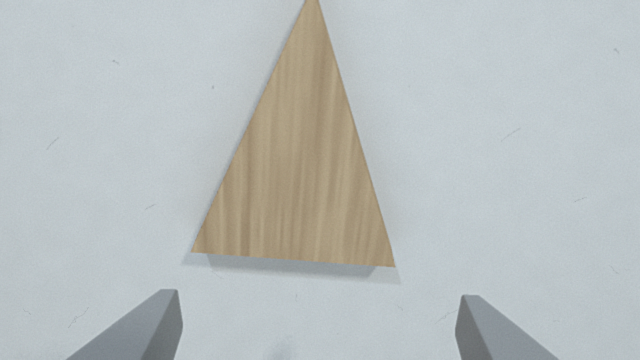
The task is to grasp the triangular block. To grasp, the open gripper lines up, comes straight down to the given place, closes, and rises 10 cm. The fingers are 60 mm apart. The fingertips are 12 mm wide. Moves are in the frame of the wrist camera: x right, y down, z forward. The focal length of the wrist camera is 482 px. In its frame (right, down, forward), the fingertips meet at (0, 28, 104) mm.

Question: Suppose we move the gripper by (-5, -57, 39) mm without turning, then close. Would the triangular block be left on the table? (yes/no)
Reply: no

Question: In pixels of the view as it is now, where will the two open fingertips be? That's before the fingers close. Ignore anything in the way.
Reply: (201, 79) and (402, 83)
